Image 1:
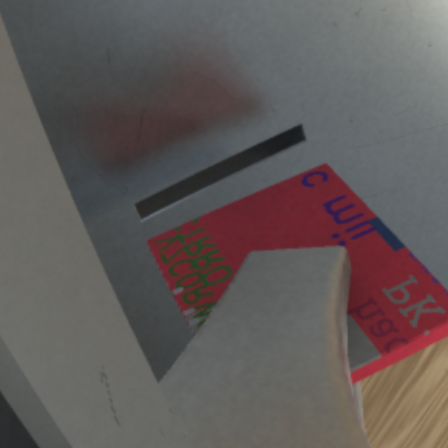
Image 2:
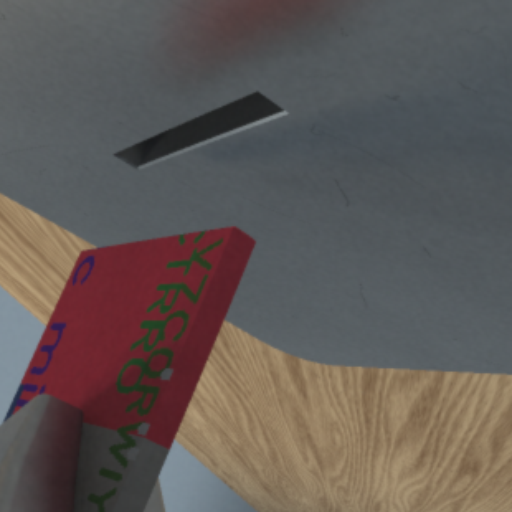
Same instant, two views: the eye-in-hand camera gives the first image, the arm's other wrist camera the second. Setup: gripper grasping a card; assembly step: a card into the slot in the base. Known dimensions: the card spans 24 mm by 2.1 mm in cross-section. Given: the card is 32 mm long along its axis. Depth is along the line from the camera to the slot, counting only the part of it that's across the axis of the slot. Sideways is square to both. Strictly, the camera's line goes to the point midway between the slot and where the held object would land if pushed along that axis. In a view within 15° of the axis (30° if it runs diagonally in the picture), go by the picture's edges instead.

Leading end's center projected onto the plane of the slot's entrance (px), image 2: (203, 139)
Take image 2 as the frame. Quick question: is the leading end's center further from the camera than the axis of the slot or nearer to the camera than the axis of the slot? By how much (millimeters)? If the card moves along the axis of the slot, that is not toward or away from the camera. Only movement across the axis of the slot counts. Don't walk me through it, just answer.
Nearer, 0.7 mm
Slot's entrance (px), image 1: (221, 171)
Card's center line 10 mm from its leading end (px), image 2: (106, 357)
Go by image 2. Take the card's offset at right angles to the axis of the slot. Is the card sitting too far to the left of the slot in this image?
No
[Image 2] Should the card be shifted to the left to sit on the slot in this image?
Yes
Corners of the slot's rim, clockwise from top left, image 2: (115, 155), (257, 93), (284, 112), (137, 168)
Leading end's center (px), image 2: (156, 244)
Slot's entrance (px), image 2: (188, 136)
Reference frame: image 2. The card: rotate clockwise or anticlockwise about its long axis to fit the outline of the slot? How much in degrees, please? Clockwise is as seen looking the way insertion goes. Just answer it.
Anticlockwise, 3.2 deg
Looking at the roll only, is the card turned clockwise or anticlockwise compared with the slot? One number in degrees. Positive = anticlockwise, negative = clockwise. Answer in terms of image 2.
-3.2
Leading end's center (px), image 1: (239, 206)
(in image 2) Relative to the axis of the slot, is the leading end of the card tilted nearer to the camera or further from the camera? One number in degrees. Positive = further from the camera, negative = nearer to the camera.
+0.7
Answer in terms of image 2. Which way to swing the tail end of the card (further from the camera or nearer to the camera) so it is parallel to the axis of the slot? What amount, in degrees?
Further, 0.7 deg
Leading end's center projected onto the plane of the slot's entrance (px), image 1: (212, 169)
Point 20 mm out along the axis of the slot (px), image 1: (280, 249)
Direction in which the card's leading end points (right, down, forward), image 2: [0.39, -0.90, 0.18]
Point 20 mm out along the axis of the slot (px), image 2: (92, 351)
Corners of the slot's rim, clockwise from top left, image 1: (134, 205), (300, 125), (305, 140), (141, 220)
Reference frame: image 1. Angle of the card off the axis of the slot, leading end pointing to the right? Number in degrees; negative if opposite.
+0.7
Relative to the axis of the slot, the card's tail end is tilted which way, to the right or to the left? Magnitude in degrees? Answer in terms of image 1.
Left, 0.7 deg
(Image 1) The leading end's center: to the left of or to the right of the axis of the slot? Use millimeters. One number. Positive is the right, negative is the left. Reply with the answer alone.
-0.8
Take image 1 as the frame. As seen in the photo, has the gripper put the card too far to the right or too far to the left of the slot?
It has put it too far to the left.
